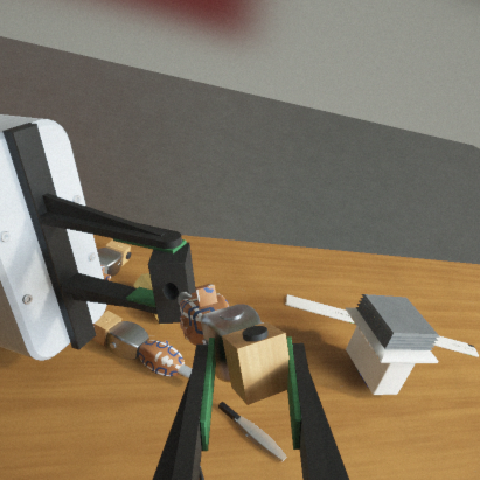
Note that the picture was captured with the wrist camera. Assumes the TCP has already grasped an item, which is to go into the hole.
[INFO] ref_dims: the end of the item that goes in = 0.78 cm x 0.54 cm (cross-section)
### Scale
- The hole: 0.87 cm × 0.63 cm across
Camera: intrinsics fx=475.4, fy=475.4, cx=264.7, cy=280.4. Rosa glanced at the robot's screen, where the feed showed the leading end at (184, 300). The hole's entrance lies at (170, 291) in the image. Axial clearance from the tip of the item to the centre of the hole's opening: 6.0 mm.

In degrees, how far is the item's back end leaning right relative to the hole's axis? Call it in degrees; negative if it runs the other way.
+18
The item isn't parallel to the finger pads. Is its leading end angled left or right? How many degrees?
24 degrees left
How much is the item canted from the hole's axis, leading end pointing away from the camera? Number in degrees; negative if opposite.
+25
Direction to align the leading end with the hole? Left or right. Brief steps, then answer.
Leading end at (184, 300), hole at (170, 291)
Gap along the axis ≈ 6.0 mm
Pushed straight in, it lands at (186, 292)
Its miss has a component of 15.0 px right
Scale that way ≈ 2.43 px/mm
Offset = 15.0 / 2.43 = 6.2 mm
So: left
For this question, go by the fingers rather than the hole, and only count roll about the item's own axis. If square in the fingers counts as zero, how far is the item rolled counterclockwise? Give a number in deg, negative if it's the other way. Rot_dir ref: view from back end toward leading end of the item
+9
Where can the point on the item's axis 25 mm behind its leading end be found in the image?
(203, 316)
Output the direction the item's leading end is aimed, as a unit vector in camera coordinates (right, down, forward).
[-0.43, -0.20, 0.88]
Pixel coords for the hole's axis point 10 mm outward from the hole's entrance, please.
(167, 305)
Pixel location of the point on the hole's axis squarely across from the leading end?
(168, 299)
